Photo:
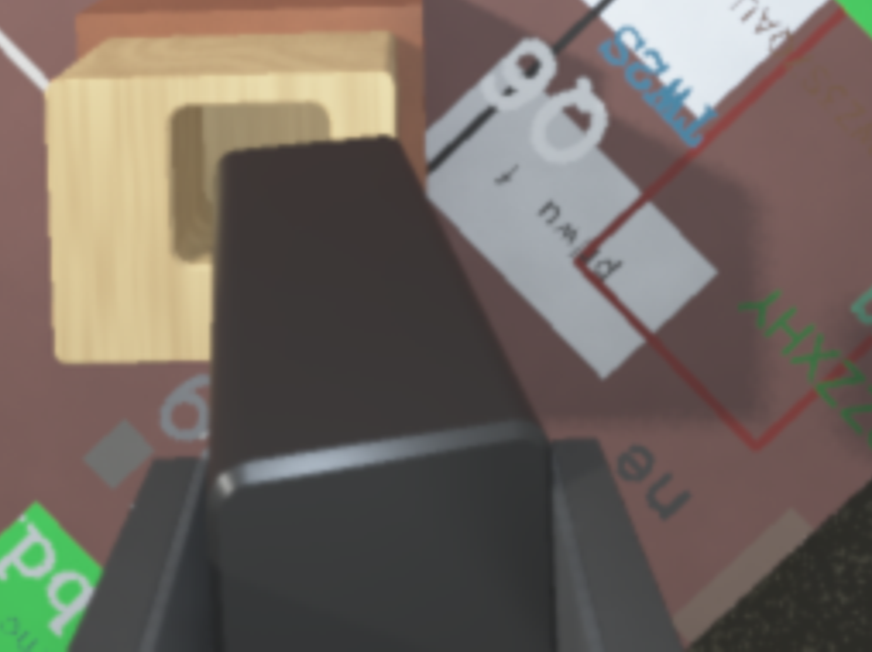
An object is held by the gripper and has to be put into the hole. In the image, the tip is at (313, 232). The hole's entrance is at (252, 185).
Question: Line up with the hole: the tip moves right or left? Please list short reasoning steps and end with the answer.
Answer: Tip at (313, 232), hole at (252, 185)
Gap along the axis ≈ 35.9 mm
Pushed straight in, it lands at (330, 164)
Its miss has a component of 66.9 px right
Scale that way ≈ 4.39 px/mm
Offset = 66.9 / 4.39 = 15.2 mm
Final answer: left

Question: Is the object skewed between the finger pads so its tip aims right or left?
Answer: left

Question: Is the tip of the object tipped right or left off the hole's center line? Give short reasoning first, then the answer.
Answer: Tip at (313, 232)
50 mm back along its center line: (344, 387)
If it were straight, that would be at (275, 384)
The difference has a component of 66.8 px right
At about 7.05 px/mm, that's 66.8 / 7.05 = 9.5 mm
Its back end leans asin(9.5 / 50) = 11° that way, so its tip points left
Final answer: left

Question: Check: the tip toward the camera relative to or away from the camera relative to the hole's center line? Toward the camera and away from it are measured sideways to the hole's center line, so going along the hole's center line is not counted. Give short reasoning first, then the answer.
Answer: Tip at (313, 232), hole at (252, 185)
Gap along the axis ≈ 35.9 mm
Pushed straight in, it lands at (330, 164)
Its miss has a component of 45.6 px toward the camera
Scale that way ≈ 4.34 px/mm
Offset = 45.6 / 4.34 = 10.5 mm
Final answer: toward

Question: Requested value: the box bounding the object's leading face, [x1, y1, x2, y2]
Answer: [219, 136, 403, 330]

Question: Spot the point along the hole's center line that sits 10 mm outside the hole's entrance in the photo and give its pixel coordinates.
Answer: (244, 203)
